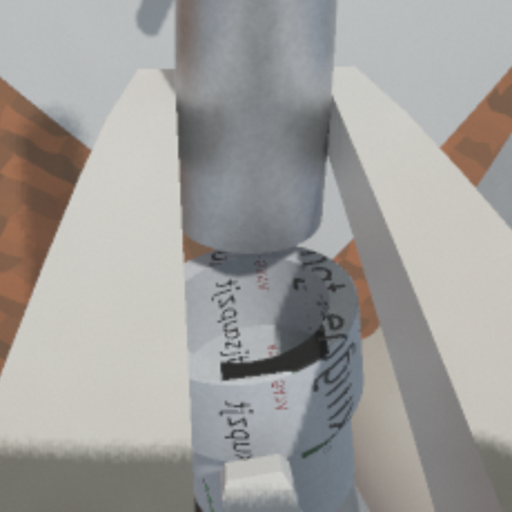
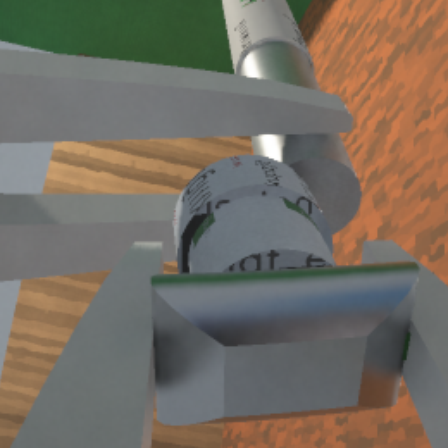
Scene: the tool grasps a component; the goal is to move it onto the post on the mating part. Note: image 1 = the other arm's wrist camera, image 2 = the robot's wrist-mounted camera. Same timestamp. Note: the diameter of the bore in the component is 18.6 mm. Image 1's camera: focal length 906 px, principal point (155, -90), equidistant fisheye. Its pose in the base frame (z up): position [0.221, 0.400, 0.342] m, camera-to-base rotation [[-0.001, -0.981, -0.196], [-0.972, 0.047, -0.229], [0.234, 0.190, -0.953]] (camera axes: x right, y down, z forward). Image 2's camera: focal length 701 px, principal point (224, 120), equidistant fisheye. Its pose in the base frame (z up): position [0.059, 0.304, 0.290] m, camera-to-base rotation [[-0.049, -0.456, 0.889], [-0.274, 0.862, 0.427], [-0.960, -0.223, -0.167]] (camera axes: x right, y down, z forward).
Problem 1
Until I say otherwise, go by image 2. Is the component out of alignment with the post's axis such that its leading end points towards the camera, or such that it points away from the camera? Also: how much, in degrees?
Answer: 9° away
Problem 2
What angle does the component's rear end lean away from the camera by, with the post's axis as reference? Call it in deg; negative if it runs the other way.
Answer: -9
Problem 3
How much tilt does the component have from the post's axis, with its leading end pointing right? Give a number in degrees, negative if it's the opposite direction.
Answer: -5
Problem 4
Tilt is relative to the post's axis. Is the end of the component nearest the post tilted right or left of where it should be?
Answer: left
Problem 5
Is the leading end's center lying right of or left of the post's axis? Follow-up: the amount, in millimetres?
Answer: 12.6 mm left
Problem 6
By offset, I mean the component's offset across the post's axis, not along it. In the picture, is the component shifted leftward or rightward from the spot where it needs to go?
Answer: It's shifted leftward.
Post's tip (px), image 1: (247, 213)
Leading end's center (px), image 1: (247, 306)
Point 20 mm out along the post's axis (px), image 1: (240, 339)
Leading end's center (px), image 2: (244, 220)
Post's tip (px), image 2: (312, 200)
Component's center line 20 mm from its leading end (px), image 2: (263, 278)
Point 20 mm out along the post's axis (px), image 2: (333, 270)
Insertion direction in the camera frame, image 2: [-0.05, -0.46, 0.89]
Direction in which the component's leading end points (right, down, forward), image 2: [-0.11, -0.30, 0.95]
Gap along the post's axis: 4.8 mm
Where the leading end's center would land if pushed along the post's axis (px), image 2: (242, 205)
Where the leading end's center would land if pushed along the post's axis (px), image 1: (249, 271)
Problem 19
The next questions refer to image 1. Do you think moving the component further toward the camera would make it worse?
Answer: Yes
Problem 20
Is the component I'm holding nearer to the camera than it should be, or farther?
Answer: It's nearer than it should be.
